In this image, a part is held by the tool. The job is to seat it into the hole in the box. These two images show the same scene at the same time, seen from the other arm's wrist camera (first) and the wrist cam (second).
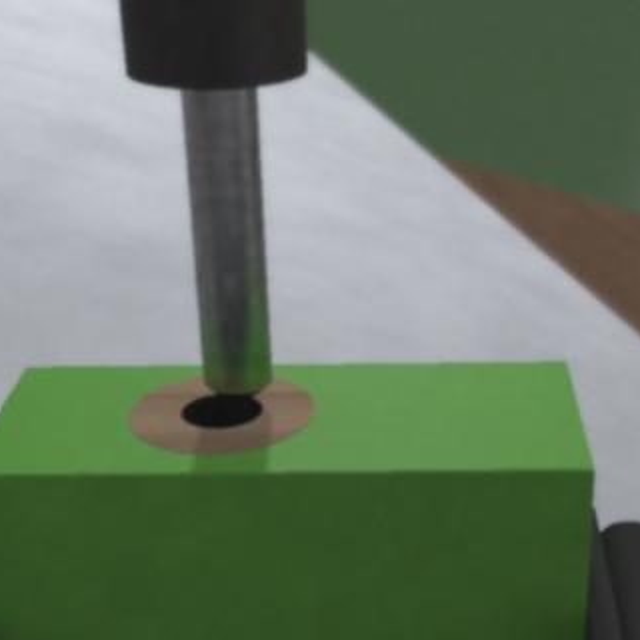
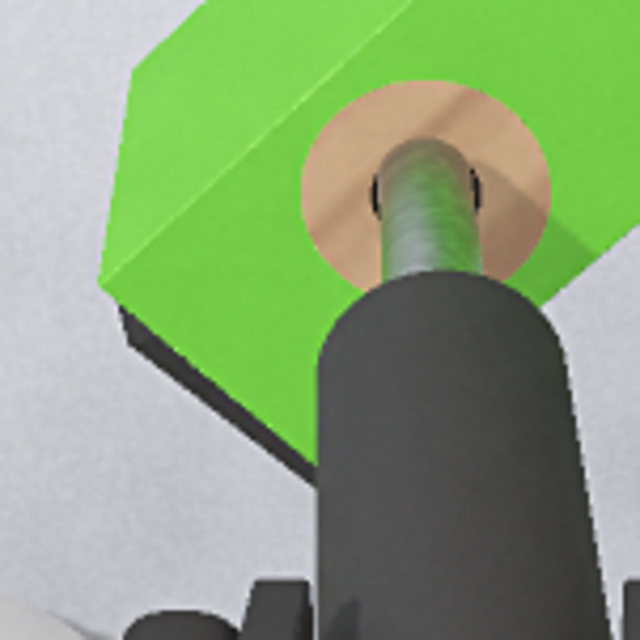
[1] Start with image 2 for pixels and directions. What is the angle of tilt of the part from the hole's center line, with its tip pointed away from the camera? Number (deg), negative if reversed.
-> 0

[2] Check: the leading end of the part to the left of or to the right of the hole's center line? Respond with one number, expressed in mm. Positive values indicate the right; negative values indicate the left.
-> 0.0

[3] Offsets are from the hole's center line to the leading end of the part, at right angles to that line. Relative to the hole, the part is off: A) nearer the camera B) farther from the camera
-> A

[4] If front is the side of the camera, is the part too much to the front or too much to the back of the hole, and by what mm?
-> Too much to the front, 1.4 mm.
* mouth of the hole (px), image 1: (222, 411)
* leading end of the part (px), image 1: (238, 388)
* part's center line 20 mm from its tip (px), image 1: (215, 30)
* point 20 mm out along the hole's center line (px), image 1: (189, 53)
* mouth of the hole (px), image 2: (426, 195)
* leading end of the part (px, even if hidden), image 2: (424, 174)
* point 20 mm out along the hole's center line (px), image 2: (440, 434)
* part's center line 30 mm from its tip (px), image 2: (457, 559)
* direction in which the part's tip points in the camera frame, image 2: [-0.12, -0.53, 0.84]
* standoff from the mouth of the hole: 0.9 mm
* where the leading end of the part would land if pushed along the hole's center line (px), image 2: (423, 165)
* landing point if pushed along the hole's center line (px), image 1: (240, 403)

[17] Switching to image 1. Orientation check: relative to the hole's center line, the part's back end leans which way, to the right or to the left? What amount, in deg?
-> right, 1 degree
